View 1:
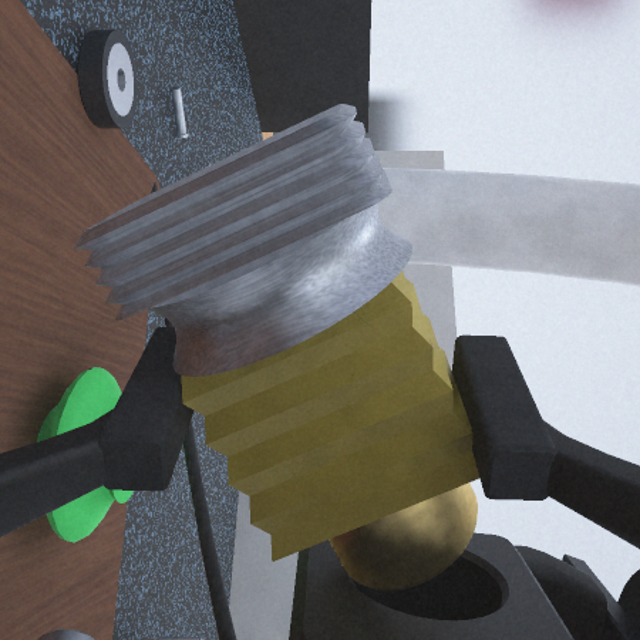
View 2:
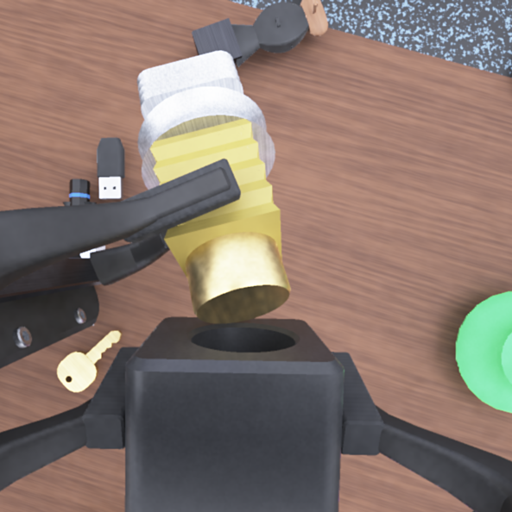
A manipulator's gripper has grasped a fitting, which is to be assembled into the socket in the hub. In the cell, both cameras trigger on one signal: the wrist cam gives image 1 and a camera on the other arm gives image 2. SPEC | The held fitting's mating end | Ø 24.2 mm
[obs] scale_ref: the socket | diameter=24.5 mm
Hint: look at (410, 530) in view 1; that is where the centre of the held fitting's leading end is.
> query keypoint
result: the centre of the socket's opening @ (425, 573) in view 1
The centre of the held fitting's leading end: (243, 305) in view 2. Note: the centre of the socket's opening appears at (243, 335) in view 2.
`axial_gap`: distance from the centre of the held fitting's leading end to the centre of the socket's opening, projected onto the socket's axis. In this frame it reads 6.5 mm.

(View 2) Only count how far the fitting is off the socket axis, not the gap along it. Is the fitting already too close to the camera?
No
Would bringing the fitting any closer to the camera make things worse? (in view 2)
No
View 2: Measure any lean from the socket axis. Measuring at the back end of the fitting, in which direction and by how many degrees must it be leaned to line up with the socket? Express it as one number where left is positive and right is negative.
-14°
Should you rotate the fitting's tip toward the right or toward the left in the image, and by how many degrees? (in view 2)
Toward the left, 14°
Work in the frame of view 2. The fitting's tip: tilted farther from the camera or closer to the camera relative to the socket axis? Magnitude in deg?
closer, 31 degrees
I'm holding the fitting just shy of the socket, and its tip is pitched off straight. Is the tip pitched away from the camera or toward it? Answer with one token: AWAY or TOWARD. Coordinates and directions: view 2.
TOWARD
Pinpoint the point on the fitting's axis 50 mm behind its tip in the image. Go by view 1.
(274, 263)
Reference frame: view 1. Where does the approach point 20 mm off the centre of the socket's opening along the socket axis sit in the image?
(436, 448)
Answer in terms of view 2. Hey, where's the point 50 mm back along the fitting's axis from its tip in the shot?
(206, 153)
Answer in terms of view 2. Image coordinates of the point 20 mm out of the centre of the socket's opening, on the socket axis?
(245, 251)
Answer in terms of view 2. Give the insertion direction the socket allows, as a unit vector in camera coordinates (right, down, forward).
[-0.02, 1.00, 0.06]
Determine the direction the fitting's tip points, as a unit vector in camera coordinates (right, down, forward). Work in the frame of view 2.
[0.22, 0.86, -0.45]
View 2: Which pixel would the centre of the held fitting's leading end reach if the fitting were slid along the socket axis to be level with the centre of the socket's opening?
(242, 332)
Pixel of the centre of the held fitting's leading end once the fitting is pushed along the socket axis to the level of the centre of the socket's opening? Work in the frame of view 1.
(407, 571)
